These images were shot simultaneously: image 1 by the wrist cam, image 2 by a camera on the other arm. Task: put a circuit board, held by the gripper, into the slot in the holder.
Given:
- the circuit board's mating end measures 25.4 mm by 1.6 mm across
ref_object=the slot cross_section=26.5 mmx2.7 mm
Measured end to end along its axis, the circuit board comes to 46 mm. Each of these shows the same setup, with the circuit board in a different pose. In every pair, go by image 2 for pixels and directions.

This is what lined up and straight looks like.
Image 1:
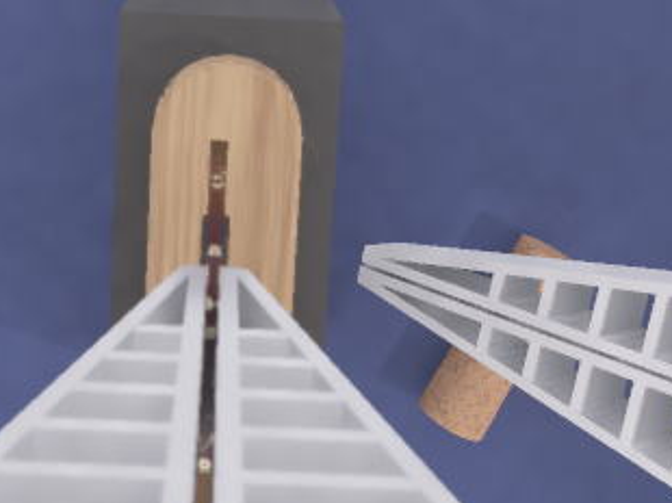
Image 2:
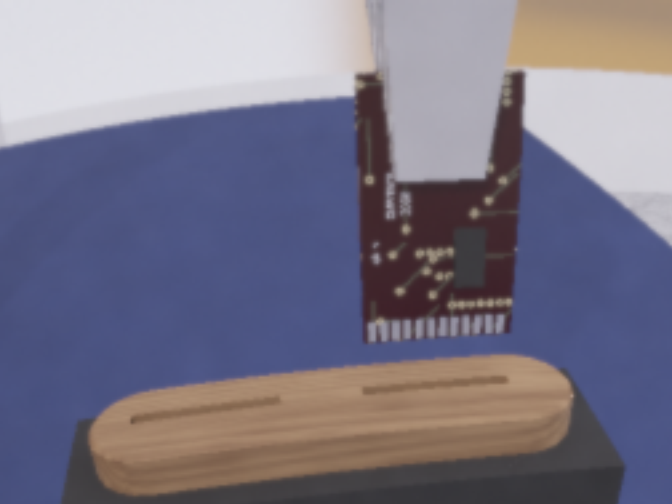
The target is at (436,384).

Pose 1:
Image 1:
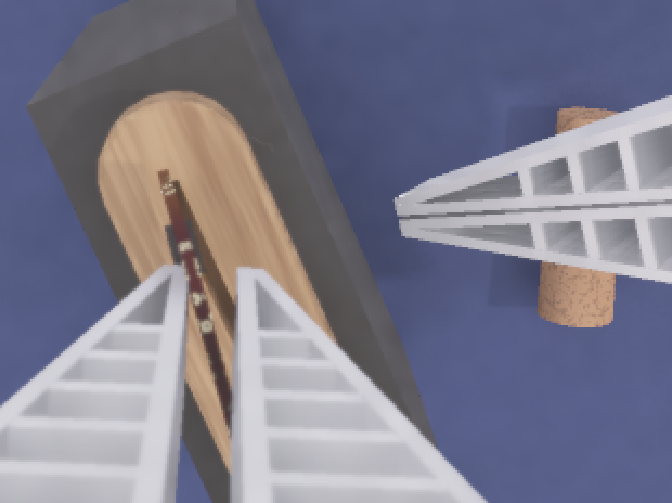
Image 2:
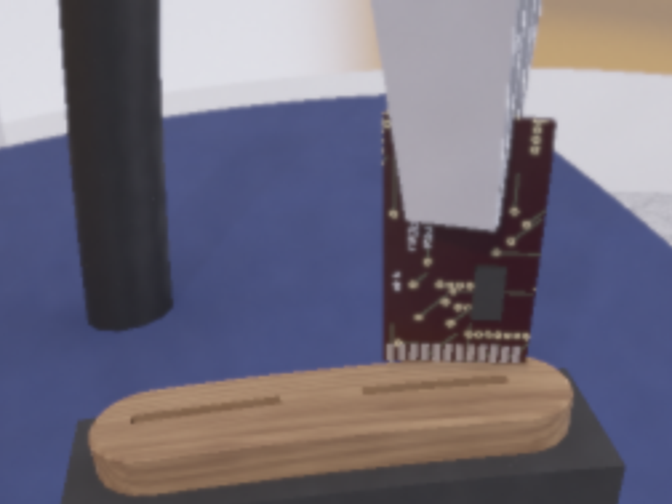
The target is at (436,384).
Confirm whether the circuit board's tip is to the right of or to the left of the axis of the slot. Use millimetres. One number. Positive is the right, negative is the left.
+3
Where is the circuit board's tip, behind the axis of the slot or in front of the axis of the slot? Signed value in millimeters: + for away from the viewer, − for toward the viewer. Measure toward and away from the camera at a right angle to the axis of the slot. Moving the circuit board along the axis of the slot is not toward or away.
+2
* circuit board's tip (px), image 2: (454,360)
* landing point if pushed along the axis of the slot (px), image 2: (453,378)

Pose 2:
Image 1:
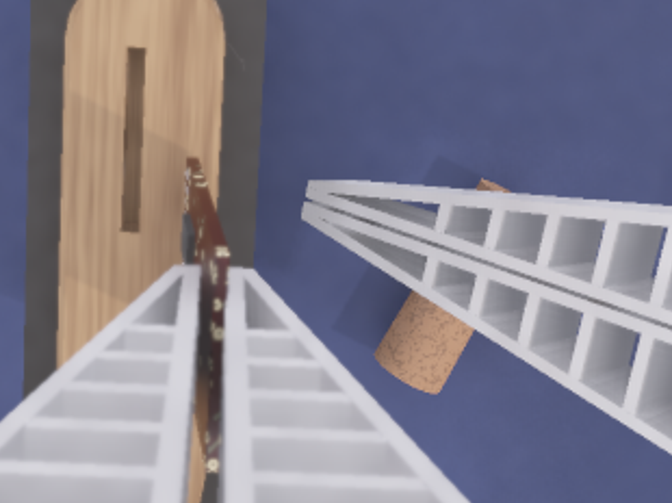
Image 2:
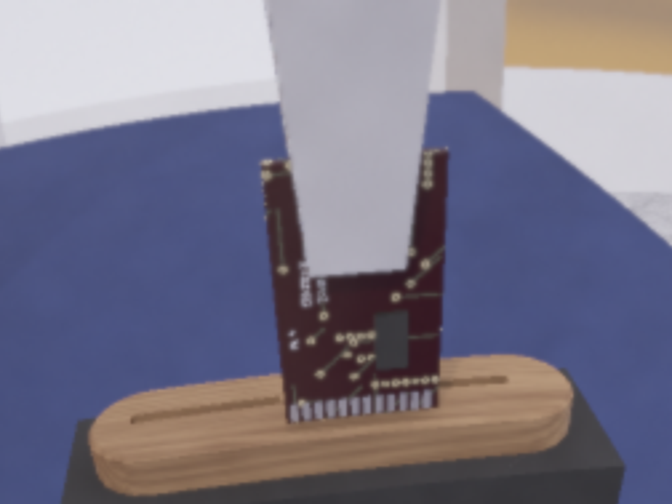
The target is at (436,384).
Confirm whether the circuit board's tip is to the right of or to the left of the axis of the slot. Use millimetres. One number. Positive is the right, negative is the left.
-13
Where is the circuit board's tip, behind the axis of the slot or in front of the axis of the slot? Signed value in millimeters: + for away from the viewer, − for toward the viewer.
-11
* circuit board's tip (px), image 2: (362,413)
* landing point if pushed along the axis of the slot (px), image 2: (362,417)
